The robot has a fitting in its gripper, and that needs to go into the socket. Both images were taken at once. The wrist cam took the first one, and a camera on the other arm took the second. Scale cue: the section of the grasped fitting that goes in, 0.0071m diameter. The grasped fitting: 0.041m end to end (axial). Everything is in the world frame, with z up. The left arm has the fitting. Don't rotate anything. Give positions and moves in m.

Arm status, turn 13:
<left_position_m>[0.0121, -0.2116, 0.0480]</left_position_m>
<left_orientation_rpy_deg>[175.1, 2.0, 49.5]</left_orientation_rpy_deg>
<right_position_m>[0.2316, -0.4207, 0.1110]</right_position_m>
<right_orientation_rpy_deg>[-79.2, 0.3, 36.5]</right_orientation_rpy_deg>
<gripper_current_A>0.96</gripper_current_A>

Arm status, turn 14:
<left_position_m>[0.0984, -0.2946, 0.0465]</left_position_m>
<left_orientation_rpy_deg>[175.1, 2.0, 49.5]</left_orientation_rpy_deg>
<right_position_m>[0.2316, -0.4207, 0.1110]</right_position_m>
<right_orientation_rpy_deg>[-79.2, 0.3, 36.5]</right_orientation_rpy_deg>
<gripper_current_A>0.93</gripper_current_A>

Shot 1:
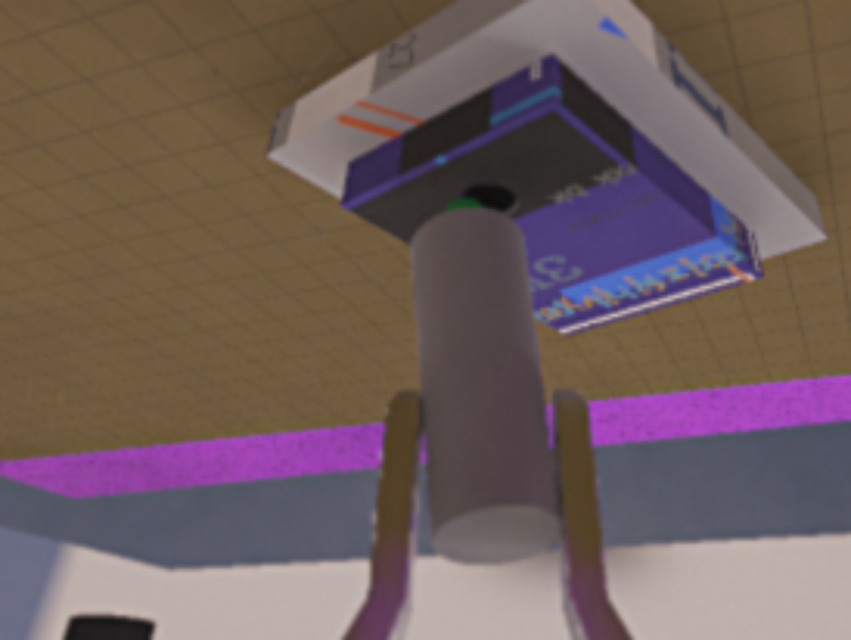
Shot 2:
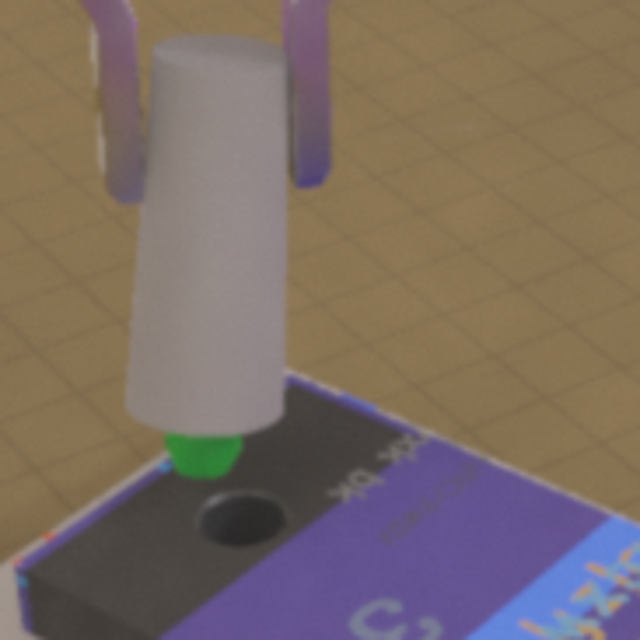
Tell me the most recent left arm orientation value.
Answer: [175.1, 2.0, 49.5]
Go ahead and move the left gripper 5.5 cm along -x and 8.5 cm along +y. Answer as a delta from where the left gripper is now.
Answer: [-0.0550, 0.0850, 0.0000]
